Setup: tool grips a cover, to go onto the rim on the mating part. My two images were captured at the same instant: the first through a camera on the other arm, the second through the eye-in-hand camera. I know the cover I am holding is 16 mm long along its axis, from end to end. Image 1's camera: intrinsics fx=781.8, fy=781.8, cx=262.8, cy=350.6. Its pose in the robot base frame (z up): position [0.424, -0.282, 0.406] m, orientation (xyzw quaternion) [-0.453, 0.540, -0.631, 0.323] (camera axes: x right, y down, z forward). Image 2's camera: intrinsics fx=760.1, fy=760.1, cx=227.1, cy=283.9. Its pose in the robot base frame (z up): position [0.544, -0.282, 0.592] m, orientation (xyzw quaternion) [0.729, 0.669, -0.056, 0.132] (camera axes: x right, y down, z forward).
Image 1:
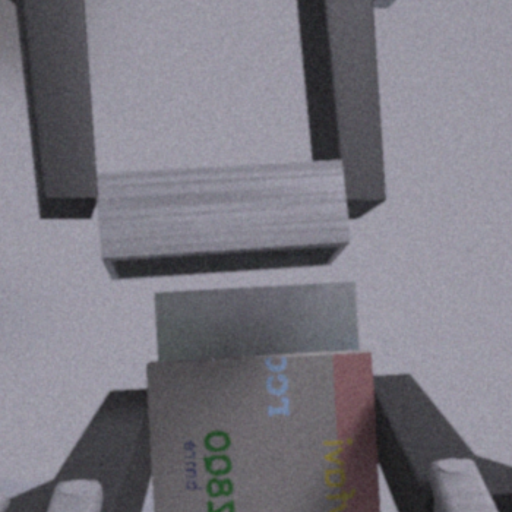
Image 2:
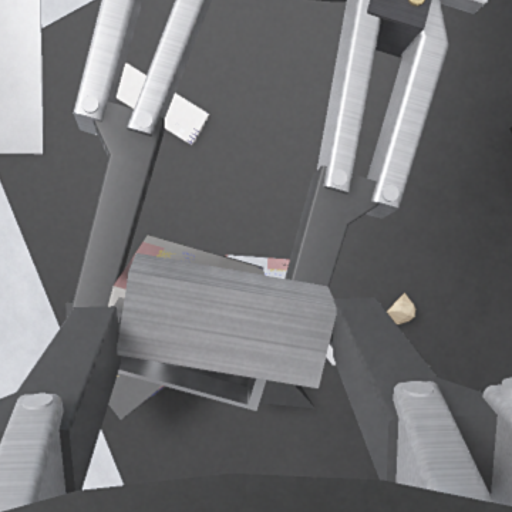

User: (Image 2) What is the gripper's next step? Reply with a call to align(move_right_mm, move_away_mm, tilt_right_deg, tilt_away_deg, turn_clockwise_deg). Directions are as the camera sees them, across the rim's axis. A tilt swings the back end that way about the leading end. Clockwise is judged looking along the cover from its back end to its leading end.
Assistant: align(-8.5, 15.3, -1, -5, 6)
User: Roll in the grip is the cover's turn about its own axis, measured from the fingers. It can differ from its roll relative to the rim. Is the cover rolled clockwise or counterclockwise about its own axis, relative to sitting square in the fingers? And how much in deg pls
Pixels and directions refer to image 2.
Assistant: Clockwise, 12°
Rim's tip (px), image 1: [255, 290]
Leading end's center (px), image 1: [225, 262]
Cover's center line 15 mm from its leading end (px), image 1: [218, 187]
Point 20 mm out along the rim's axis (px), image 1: [249, 196]
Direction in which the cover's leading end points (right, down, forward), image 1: [0.09, 0.99, -0.10]
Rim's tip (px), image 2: [185, 361]
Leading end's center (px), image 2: [225, 307]
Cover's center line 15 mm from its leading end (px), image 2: [225, 330]
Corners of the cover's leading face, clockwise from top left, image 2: [136, 252], [327, 286], [309, 360], [124, 329]
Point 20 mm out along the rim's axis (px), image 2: [180, 389]
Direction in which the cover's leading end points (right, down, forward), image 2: [-0.01, -0.30, 0.95]
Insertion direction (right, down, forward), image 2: [-0.01, -0.21, 0.98]
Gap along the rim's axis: 4 mm
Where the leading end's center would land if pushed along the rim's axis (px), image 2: [225, 303]
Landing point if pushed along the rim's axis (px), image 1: [226, 284]
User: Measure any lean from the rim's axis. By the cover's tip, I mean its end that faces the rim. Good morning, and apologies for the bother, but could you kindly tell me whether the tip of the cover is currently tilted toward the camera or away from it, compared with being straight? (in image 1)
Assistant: Toward
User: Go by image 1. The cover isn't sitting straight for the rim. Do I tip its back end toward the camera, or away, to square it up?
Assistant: Toward
